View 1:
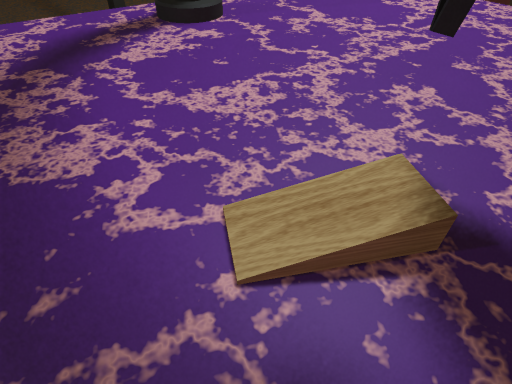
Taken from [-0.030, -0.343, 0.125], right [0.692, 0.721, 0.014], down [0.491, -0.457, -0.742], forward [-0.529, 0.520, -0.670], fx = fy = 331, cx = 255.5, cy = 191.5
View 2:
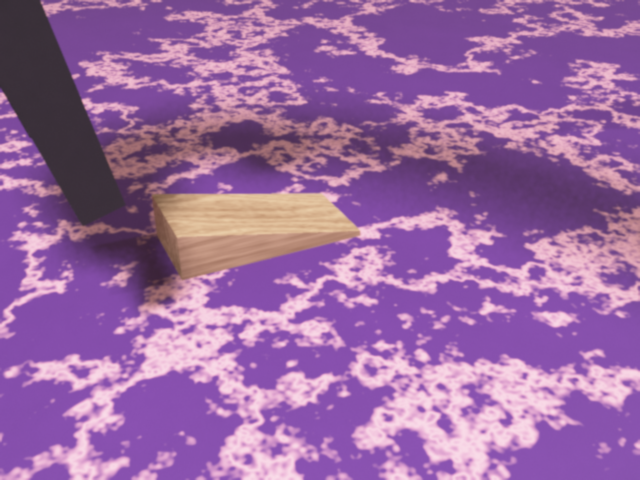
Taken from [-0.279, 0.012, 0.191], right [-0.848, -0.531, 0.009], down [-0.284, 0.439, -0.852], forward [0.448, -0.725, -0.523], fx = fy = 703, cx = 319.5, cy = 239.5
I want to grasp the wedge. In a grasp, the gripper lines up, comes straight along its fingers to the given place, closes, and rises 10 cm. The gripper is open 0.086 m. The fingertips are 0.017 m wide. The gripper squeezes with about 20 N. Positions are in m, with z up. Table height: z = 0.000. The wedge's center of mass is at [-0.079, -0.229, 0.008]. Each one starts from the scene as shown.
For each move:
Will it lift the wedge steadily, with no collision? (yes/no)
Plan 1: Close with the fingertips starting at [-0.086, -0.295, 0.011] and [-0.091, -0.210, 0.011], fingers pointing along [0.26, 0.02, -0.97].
no
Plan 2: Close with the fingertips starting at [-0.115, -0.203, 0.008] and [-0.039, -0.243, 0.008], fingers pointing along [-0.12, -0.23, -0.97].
yes
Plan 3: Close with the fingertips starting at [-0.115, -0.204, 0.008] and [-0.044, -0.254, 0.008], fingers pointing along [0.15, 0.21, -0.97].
yes
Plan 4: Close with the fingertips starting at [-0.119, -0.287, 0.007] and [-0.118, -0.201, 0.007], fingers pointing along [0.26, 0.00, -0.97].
no
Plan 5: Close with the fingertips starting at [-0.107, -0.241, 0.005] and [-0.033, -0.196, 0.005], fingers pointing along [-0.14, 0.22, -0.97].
no
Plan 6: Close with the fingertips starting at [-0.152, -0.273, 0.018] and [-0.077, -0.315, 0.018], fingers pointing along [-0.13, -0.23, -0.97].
no
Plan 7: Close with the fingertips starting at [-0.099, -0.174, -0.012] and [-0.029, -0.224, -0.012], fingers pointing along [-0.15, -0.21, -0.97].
no
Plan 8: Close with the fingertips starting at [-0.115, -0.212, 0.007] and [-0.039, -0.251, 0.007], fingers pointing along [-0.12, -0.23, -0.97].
yes
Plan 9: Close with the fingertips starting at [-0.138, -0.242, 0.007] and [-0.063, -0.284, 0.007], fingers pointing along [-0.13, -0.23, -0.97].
yes
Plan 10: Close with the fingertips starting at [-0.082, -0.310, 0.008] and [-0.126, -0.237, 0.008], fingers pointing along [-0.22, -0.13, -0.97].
no
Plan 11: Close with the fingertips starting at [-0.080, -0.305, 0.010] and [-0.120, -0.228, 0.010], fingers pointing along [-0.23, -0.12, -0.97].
no
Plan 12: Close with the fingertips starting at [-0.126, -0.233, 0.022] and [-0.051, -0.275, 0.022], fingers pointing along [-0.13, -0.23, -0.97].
no
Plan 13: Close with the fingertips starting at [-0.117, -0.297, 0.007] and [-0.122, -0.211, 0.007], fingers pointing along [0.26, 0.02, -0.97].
no
